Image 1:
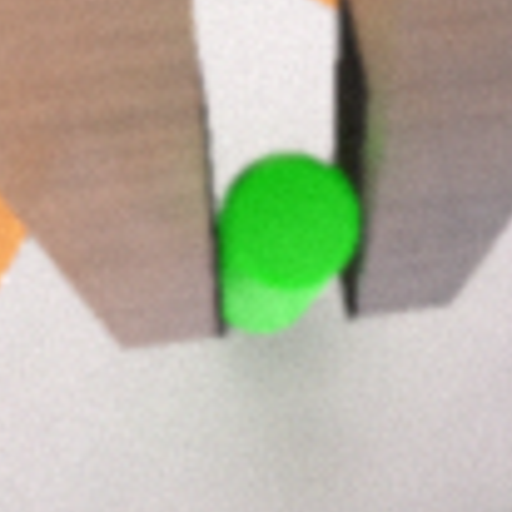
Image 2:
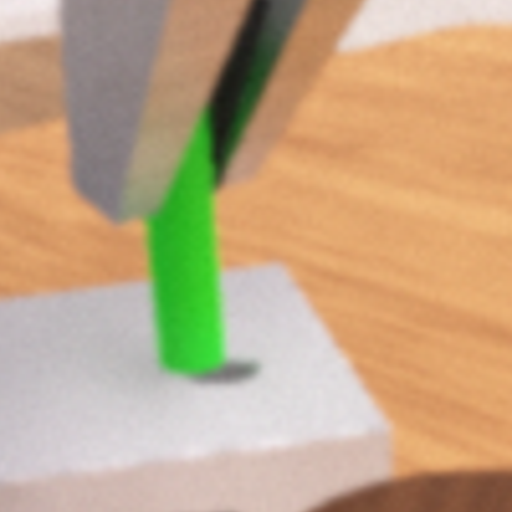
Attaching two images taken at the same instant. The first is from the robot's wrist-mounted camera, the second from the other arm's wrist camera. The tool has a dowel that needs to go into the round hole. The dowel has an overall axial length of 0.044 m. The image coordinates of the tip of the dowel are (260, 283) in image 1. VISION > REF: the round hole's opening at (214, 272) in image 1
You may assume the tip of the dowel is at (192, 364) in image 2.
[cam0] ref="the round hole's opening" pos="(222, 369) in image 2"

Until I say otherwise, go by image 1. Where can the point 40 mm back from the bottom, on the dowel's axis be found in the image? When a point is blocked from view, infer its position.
(286, 226)
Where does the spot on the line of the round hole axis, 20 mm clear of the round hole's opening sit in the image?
(219, 247)
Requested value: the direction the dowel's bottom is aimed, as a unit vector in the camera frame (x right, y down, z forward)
[-0.07, 0.04, 1.00]
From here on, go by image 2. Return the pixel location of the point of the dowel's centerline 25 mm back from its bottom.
(176, 185)
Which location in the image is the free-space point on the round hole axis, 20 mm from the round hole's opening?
(211, 229)
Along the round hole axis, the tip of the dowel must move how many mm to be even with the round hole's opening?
1.7 mm
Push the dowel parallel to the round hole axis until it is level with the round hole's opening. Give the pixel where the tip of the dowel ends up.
(193, 376)
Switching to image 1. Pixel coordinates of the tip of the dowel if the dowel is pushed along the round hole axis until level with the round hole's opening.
(259, 284)
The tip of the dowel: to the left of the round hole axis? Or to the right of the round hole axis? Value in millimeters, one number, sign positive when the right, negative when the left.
4.2
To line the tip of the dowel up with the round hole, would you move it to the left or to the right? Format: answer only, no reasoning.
Left
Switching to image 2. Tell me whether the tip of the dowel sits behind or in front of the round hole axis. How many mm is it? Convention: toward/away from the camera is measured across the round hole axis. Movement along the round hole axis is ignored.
In front, 1.5 mm
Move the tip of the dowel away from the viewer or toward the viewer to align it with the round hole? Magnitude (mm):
Away, 1.5 mm
